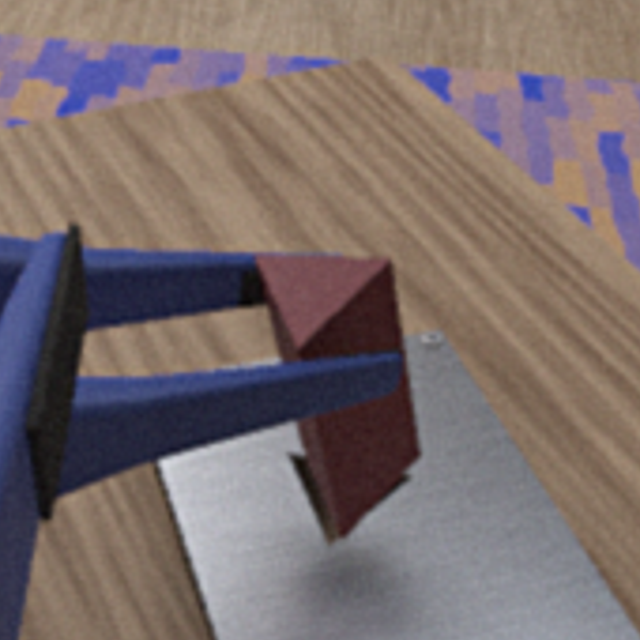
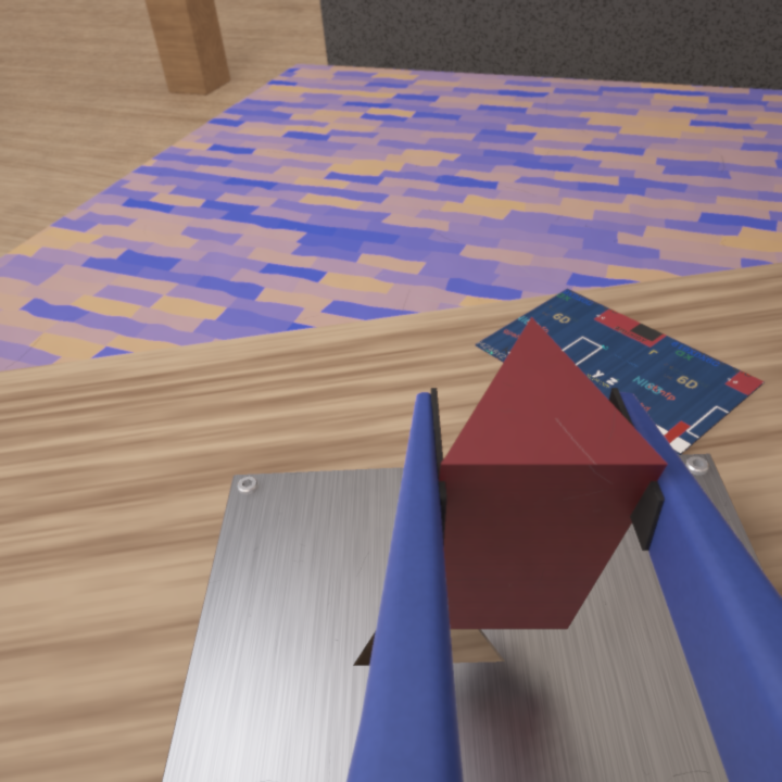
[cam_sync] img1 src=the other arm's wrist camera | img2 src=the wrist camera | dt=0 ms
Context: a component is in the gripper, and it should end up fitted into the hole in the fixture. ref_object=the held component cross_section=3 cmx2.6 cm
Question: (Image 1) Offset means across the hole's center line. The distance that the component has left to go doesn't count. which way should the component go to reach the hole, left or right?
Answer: left
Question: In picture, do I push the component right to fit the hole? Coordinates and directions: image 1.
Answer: No
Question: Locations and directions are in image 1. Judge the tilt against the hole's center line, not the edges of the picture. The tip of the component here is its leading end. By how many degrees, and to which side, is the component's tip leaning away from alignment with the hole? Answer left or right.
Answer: 11 degrees, right
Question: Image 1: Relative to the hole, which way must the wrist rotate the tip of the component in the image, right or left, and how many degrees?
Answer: Left, 11 degrees
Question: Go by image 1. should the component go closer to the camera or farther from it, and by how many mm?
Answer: farther from the camera, 14.5 mm
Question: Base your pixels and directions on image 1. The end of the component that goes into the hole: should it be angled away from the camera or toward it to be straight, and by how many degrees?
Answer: Toward the camera, 9°
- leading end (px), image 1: (354, 480)
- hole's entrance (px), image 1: (343, 490)
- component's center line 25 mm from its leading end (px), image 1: (341, 414)
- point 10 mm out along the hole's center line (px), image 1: (345, 462)
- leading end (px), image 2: (491, 588)
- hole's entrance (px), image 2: (427, 624)
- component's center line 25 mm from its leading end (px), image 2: (506, 539)
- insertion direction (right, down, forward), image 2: [0.07, 0.76, 0.64]
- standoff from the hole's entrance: 0.0183 m
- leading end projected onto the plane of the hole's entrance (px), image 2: (490, 635)
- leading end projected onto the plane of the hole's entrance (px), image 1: (349, 533)
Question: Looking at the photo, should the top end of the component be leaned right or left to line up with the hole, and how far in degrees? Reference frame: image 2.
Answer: Left, 5°
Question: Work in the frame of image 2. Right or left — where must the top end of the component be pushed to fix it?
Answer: It must be pushed to the left.
